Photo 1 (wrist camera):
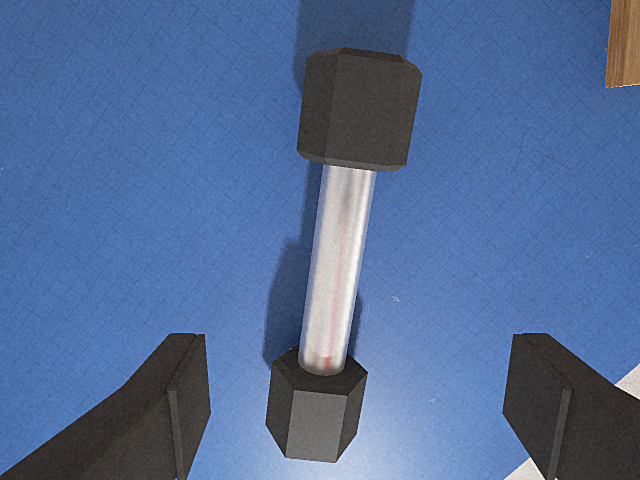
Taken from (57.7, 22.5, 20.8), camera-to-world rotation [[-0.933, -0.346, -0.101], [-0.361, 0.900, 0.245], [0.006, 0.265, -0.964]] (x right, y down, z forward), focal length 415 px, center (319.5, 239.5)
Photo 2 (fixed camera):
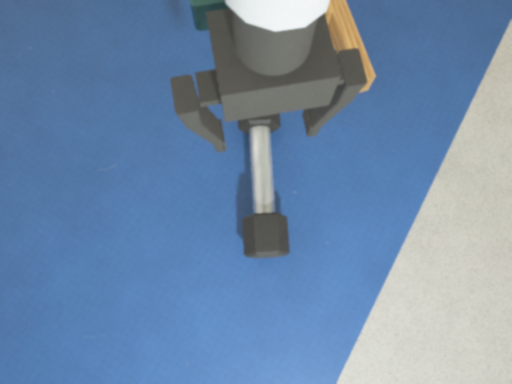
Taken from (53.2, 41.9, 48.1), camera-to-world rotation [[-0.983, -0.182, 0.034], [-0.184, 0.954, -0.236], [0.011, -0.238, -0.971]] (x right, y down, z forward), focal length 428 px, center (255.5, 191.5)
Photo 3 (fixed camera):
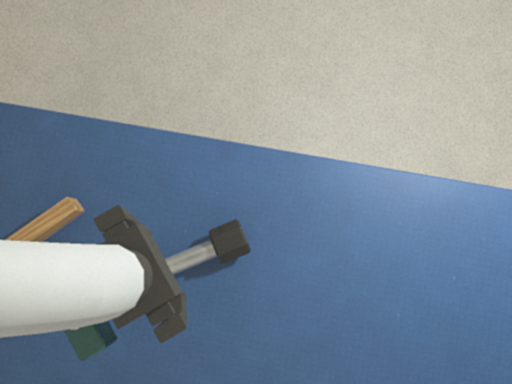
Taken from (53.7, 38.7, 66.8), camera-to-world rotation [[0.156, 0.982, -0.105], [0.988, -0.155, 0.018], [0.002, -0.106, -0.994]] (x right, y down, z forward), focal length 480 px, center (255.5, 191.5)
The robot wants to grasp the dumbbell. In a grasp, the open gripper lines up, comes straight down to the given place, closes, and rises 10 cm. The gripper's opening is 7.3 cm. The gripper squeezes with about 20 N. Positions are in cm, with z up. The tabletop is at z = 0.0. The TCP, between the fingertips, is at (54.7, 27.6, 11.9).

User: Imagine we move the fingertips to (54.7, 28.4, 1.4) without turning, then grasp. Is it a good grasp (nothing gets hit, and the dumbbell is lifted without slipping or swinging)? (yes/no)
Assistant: yes

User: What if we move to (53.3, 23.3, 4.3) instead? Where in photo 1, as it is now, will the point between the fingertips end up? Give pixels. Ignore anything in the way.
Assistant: (414, 185)

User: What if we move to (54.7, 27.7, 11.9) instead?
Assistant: (356, 377)
